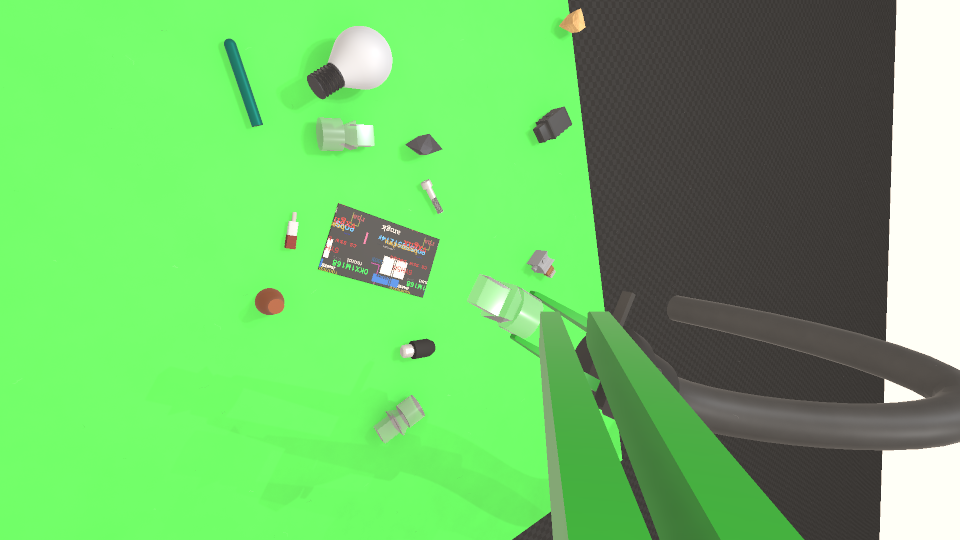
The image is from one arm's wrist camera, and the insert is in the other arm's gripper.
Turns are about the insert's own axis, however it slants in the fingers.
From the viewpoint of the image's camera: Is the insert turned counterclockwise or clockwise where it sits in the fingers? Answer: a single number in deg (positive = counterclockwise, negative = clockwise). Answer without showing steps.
-1
